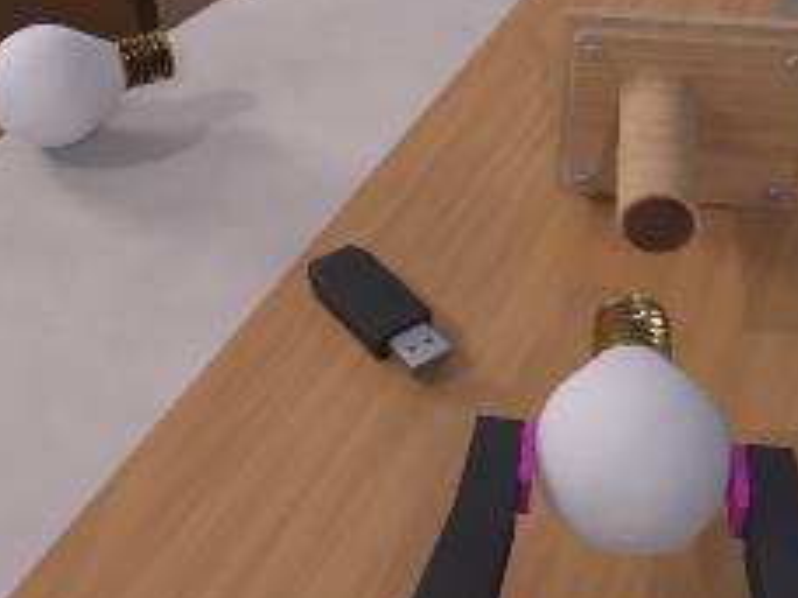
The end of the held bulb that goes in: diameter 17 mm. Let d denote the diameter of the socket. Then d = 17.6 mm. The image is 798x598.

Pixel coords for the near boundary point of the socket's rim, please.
(658, 197)
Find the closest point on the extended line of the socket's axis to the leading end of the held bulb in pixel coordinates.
(660, 328)
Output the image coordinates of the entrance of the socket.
(658, 225)
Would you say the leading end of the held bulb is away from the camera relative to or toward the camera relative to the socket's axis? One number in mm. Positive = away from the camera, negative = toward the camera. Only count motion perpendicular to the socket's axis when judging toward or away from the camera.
-2.5
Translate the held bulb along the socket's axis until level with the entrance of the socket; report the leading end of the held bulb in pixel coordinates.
(633, 217)
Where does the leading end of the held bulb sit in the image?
(632, 319)
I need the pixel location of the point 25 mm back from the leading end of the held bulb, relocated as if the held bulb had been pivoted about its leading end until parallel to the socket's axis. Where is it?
(631, 402)
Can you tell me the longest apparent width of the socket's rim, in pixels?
73
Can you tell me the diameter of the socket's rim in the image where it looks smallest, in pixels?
56
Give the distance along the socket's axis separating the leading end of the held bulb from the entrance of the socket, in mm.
36.7
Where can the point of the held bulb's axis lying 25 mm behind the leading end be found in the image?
(631, 402)
